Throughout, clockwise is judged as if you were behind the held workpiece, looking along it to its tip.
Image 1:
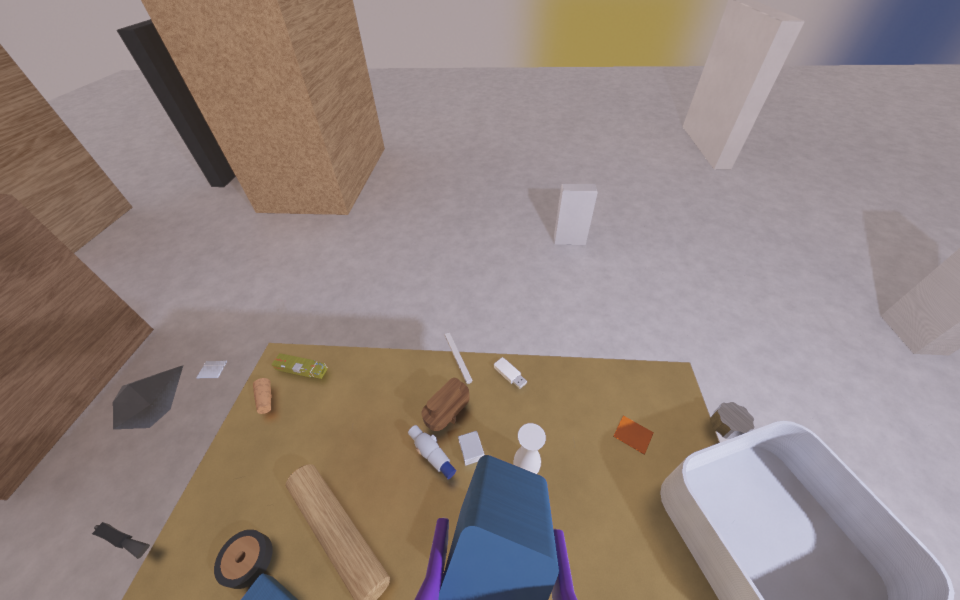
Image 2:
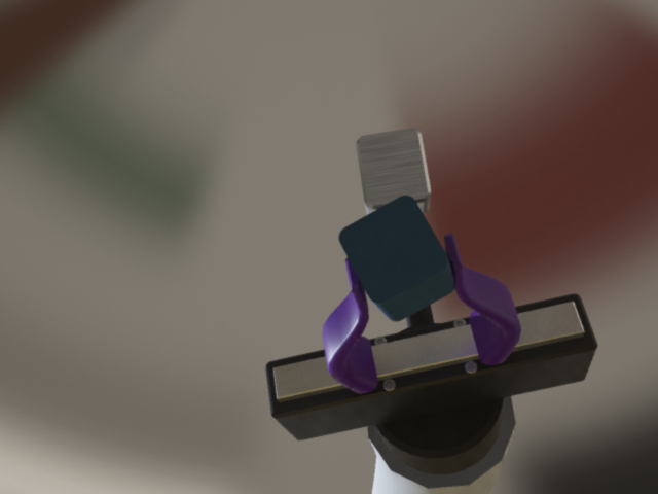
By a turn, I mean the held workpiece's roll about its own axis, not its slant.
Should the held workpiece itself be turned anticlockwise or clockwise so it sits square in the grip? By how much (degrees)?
anticlockwise, 15°
